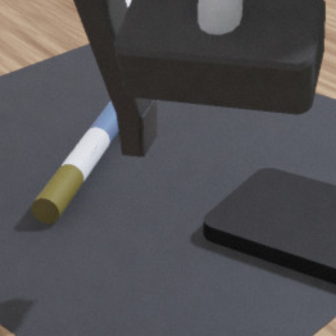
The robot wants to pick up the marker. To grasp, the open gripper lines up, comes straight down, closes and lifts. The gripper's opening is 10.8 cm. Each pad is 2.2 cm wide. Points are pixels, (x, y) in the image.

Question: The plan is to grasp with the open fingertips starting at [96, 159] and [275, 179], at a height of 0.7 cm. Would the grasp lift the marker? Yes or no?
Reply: No
